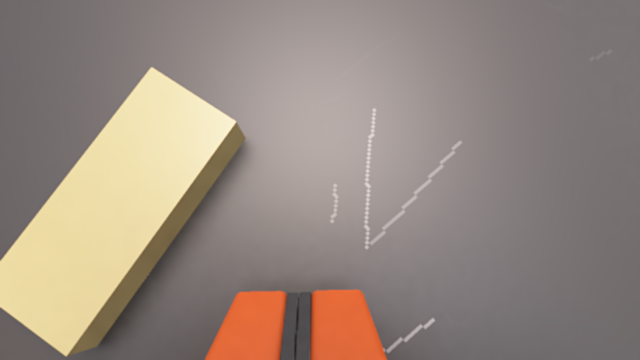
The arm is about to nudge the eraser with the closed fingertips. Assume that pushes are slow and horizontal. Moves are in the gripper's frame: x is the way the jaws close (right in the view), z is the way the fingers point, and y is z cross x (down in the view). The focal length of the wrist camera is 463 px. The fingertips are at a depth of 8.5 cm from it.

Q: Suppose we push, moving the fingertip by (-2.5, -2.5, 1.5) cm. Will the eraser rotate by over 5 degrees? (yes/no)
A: yes

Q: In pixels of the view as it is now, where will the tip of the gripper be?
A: (172, 177)

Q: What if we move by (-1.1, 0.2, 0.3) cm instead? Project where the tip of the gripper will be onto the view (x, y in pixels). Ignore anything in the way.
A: (242, 325)
